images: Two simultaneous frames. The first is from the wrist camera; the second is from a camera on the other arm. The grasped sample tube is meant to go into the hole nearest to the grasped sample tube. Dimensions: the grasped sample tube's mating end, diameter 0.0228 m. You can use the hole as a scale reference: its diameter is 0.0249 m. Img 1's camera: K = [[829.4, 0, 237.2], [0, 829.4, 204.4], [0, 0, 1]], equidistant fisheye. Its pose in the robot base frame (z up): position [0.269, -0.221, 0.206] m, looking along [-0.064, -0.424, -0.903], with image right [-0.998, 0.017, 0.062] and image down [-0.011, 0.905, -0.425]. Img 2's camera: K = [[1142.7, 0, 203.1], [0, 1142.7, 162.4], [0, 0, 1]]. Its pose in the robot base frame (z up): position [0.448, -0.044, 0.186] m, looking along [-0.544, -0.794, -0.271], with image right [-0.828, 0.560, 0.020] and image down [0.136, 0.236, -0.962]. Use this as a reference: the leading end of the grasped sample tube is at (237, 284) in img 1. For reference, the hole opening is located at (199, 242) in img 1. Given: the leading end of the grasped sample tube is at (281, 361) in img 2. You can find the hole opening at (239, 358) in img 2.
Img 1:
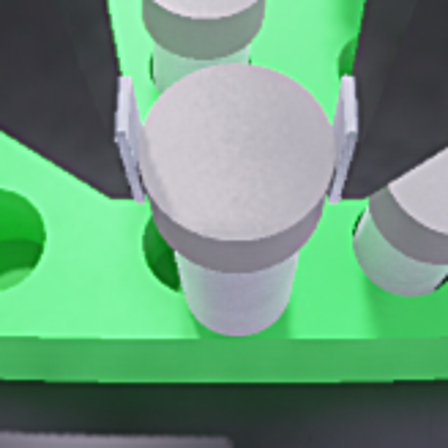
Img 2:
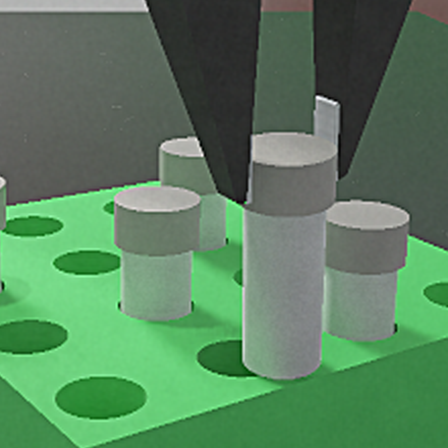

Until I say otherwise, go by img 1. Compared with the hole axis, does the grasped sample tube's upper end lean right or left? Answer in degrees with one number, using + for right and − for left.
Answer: -3
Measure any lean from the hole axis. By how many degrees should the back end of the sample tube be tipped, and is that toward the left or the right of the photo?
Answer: 3°, toward the right.
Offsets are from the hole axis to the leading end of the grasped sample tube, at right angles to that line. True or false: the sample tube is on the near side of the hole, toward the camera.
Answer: True
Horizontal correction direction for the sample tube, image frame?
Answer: left
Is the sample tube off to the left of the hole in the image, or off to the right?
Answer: It's off to the right.
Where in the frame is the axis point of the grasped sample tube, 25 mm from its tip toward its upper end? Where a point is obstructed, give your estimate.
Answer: (237, 245)
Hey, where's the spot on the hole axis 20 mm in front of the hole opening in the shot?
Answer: (201, 202)
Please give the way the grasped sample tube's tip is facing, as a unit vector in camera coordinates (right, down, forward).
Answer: [0.00, 0.38, 0.93]
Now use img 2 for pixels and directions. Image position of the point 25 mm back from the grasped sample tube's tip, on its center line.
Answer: (283, 283)
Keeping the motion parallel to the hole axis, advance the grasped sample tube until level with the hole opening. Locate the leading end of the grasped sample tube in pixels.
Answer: (281, 364)
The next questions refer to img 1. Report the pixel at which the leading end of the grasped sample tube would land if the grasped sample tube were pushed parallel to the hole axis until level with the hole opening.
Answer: (236, 286)
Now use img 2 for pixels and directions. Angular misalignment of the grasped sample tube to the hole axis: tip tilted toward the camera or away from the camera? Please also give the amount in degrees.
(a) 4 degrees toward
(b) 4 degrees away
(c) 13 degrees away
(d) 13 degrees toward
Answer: b
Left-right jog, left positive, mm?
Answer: 12 mm
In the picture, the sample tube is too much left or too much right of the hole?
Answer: Too much right
